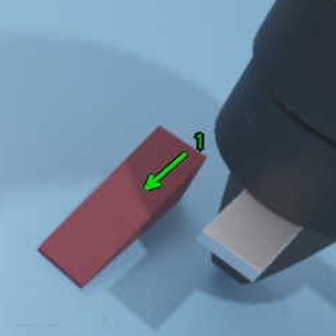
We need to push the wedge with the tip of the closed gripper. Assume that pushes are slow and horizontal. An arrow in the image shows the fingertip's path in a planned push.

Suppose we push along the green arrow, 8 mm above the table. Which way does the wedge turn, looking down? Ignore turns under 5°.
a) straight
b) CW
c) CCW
a
